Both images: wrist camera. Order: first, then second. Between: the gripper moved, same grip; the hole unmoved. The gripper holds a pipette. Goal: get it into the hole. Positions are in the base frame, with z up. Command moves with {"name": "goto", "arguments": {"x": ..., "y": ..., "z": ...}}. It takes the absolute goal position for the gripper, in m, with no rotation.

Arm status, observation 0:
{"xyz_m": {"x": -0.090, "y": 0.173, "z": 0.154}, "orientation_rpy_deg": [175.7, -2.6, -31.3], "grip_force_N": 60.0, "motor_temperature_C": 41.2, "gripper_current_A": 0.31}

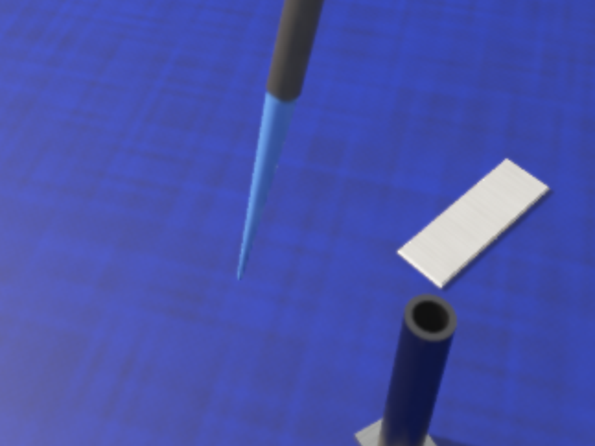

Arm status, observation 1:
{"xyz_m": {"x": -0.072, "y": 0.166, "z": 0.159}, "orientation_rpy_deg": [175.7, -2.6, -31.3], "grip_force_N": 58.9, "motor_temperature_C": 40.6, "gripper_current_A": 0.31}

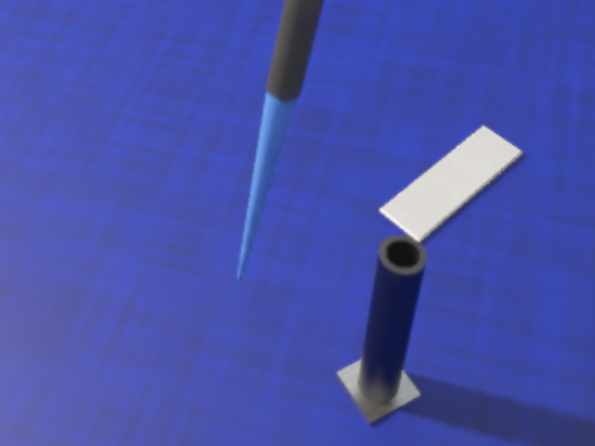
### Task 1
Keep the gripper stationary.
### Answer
{"name": "goto", "arguments": {"x": -0.072, "y": 0.166, "z": 0.159}}
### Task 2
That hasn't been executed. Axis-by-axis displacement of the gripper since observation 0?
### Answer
{"x": 0.018, "y": -0.007, "z": 0.005}
